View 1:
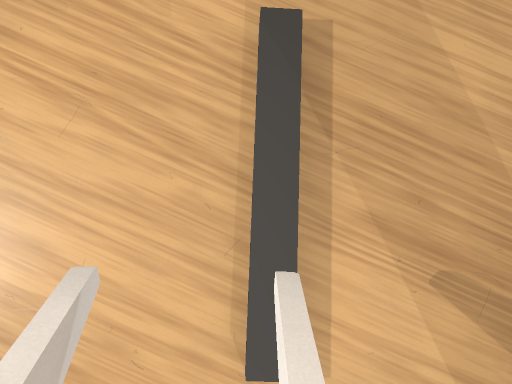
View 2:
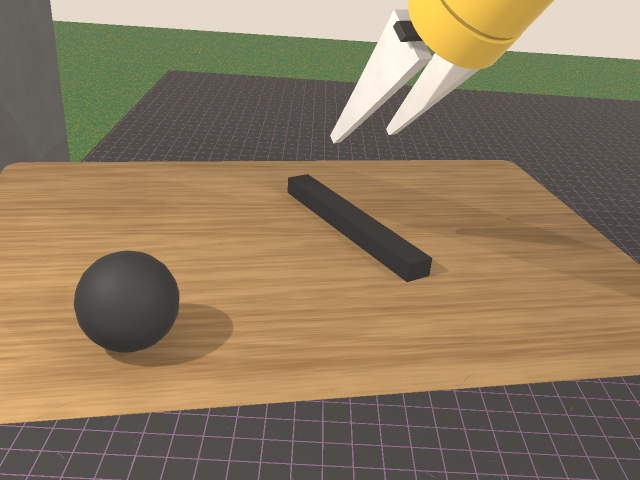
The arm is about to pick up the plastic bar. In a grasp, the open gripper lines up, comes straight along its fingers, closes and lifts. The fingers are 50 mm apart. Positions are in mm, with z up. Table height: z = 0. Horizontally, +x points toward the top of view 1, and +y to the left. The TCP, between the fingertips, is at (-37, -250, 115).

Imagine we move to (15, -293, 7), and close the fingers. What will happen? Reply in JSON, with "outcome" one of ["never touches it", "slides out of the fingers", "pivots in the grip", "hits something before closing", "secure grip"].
{"outcome": "secure grip"}
